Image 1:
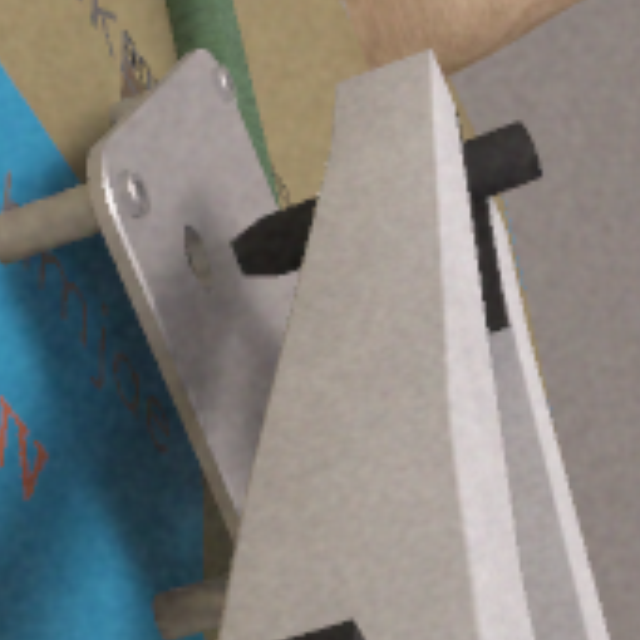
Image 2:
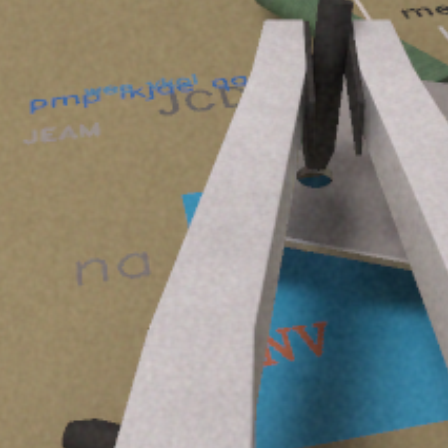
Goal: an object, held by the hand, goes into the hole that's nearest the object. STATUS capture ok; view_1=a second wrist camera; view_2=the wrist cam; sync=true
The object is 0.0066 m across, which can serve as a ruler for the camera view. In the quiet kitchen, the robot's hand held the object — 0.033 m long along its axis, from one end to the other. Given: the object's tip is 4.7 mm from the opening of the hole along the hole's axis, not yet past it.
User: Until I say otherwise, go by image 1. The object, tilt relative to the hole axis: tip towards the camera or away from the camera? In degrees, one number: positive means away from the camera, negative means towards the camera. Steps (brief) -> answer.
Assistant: If it were straight, the object would be seen about 75° from end-on
It's seen about 91° from end-on
Its back end leans 91 - 75 = 16° away from the camera, so its tip points towards the camera
So: -16
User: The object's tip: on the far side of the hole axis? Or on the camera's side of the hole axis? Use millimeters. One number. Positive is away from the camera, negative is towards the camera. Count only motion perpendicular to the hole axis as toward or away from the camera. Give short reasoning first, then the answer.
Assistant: Image 1: tip at (236, 259), hole at (198, 258)
Image 2: tip at (315, 166), hole at (314, 176)
Let g be the gap along the axis, d the offset away from image 1's camera, and s the offset downward in image 1
s ≈ 1.5 mm
In image 1 it looks 3.8 mm out along the axis: 0.96 g + 0.28 d = 3.8
In image 2 it looks 0.1 mm across the axis (right is positive): 0.43 d + 0.9 s = 0.1
Solving: g = 4.8 mm, d = -2.9 mm
So: -2.9
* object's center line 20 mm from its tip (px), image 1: (413, 193)
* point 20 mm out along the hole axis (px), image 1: (371, 199)
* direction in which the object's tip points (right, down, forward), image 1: [-0.93, 0.35, -0.08]
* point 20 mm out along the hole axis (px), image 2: (317, 91)
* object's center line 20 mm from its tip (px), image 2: (327, 68)
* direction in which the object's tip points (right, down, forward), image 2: [-0.10, 0.96, 0.26]
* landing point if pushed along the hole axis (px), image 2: (315, 185)
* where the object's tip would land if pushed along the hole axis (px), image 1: (195, 273)
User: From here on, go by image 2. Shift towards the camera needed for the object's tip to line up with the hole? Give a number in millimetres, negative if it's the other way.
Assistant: -3.1
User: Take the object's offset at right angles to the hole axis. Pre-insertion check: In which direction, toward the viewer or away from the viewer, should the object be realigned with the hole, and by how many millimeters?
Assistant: Away from the viewer, 3.1 mm
